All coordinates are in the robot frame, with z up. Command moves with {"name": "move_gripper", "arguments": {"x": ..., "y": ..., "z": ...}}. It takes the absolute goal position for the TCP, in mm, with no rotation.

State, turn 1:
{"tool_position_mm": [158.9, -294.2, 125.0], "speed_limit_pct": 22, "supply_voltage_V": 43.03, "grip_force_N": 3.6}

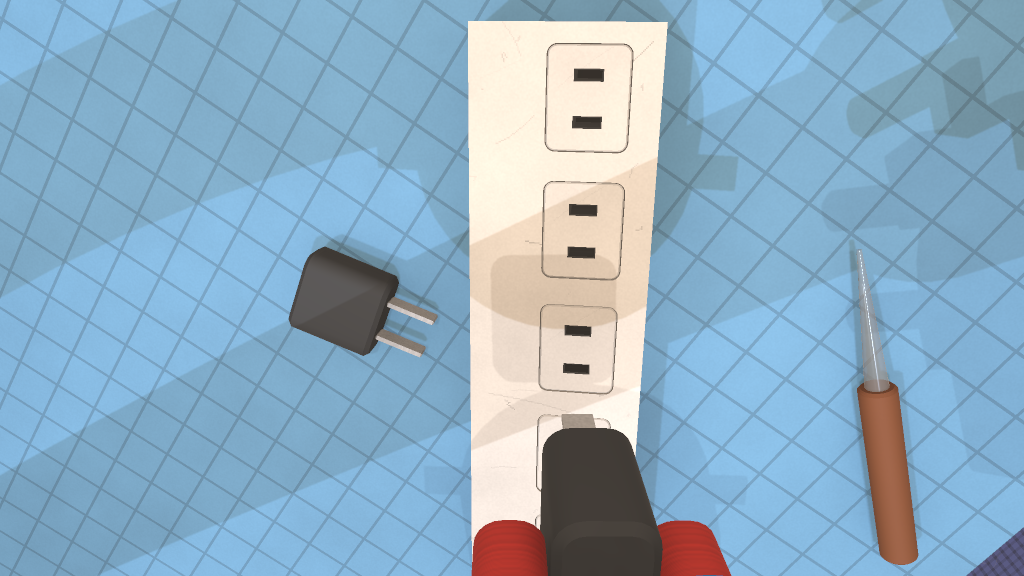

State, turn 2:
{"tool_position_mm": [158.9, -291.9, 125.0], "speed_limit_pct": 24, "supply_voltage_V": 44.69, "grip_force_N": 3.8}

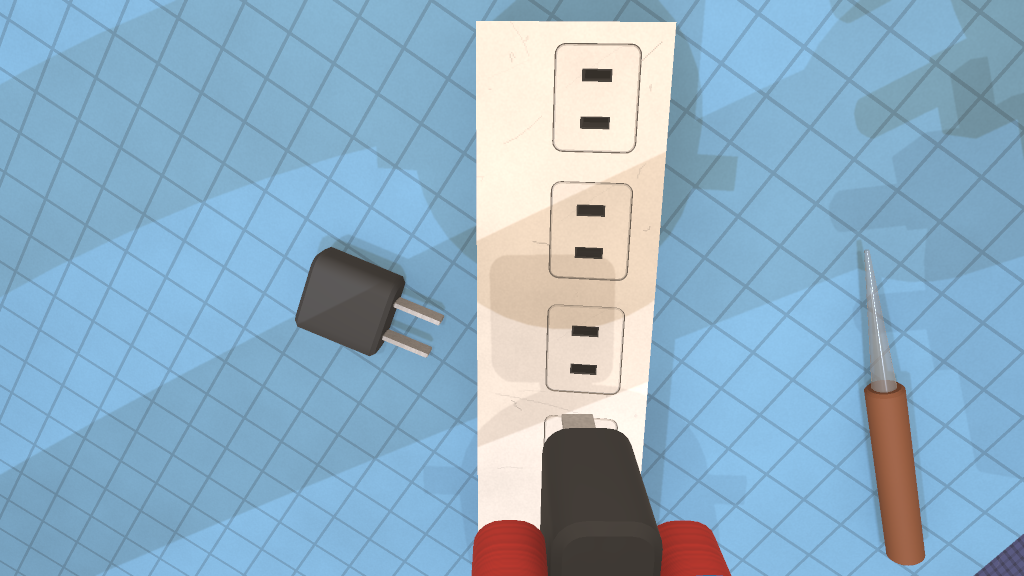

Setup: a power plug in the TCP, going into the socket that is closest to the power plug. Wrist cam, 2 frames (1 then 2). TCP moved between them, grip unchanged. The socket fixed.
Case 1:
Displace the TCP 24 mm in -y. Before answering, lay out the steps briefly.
Now at [158.9, -291.9, 125.0]
Move by [0.0, -24.0, 0.0]
x: 158.9 + 0.0 = 158.9
y: -291.9 - 24.0 = -315.9
z: 125.0 + 0.0 = 125.0
Answer: {"name": "move_gripper", "arguments": {"x": 158.9, "y": -315.9, "z": 125.0}}
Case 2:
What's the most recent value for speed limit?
24%
